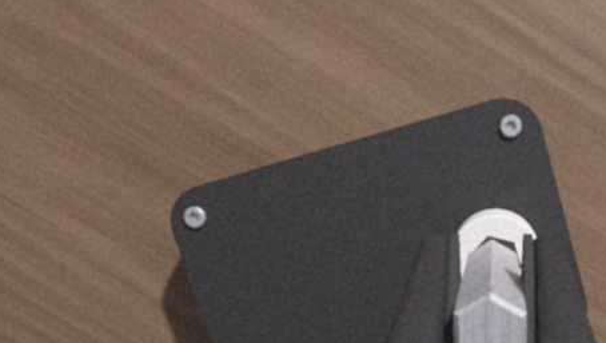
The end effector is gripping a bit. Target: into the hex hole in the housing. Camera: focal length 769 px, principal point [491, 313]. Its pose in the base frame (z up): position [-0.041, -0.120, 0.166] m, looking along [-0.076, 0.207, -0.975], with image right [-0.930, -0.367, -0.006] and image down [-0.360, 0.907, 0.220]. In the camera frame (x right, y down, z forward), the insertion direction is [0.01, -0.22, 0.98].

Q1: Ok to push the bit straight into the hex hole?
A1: Not yet. Roll the bit 15.7 deg anticlockwise, as seen from its rear end. Move the bit 0.5 mm to the right. Then guide it straight in.
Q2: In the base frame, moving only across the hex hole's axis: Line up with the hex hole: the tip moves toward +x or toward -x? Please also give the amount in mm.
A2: -x, 0.7 mm
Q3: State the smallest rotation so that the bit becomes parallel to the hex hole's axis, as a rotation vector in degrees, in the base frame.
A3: [0, 0, 0]
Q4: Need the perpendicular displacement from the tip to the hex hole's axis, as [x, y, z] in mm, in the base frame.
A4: [-0.7, 0.2, 0.0]
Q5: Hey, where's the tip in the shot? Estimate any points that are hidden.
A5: [492, 266]
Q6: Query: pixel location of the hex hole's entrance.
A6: [495, 261]
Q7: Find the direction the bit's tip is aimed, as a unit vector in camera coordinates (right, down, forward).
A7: [0.01, -0.23, 0.97]
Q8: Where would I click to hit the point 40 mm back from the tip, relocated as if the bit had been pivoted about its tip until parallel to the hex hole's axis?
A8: [490, 322]
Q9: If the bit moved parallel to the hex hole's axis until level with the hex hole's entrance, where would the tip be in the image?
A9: [492, 258]
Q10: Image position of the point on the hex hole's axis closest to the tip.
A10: [495, 269]
